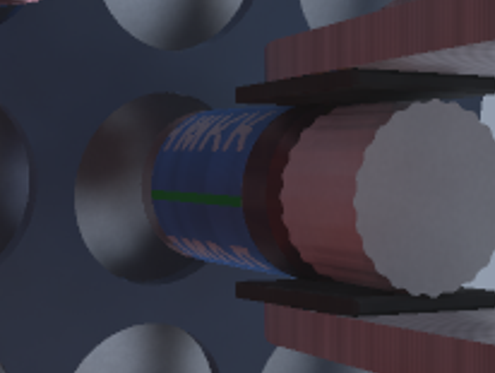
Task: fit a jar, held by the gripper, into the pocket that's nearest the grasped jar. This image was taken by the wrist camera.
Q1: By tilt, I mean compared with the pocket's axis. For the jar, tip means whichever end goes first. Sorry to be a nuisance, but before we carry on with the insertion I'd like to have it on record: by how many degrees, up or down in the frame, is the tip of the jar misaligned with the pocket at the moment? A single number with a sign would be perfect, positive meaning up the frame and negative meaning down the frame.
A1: -6°
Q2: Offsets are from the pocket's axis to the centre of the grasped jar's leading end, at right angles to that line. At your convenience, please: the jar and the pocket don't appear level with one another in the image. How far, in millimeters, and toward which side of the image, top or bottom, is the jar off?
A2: Toward the top, 2.2 mm
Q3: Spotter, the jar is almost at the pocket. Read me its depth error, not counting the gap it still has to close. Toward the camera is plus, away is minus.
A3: -5.4 mm
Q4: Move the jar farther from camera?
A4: No
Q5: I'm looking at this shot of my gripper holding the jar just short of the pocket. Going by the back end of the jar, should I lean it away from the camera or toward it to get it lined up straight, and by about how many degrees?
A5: Away from the camera, 3°
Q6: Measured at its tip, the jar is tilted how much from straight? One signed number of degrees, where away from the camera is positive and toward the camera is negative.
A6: +3°
